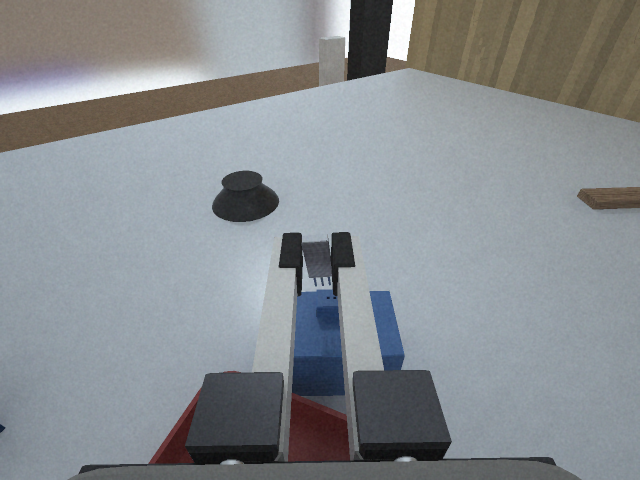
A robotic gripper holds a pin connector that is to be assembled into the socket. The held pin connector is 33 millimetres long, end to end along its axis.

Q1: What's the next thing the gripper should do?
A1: Tilt the pin connector's tail end 6.4° right and 5.8° to the far side, pivoting on its bottom. Shift the pin connector 6 mm right. Then push it straight in.
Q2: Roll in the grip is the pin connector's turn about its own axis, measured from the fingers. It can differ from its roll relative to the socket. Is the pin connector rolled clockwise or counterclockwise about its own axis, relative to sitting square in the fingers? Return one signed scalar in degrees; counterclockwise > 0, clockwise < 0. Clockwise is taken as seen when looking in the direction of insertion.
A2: -0.7
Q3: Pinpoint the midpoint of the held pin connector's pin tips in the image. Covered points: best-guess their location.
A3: (323, 284)
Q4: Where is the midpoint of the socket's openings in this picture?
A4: (334, 297)
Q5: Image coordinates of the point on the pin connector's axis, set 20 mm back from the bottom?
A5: (318, 258)
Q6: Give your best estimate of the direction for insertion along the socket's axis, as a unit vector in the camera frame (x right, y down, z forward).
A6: [0.00, 0.77, 0.63]
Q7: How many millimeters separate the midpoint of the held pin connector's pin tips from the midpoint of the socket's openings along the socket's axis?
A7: 10 mm
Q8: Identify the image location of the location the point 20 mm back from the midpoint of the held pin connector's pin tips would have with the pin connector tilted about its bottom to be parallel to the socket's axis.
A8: (323, 255)
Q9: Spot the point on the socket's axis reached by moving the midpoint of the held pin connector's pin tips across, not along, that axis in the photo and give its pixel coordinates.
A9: (335, 284)
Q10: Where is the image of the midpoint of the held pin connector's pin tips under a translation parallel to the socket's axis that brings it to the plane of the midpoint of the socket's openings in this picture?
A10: (322, 297)
